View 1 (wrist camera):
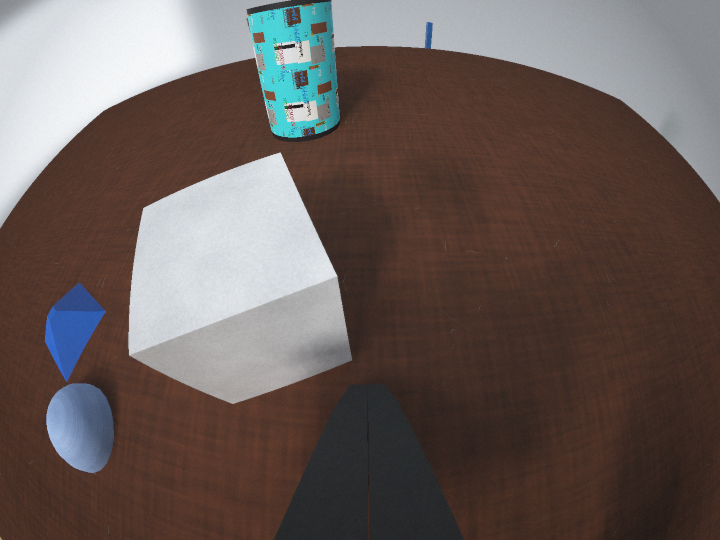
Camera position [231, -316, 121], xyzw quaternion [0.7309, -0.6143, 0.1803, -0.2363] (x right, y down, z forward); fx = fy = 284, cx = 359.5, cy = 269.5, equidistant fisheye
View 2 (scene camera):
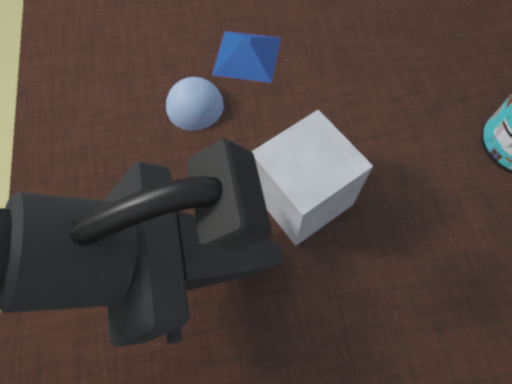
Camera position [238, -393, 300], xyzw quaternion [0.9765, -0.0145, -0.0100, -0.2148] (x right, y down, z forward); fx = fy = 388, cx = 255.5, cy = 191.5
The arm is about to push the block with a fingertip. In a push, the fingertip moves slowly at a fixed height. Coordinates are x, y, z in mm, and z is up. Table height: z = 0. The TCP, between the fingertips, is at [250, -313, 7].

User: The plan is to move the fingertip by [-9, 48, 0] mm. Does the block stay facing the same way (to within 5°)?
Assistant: No.
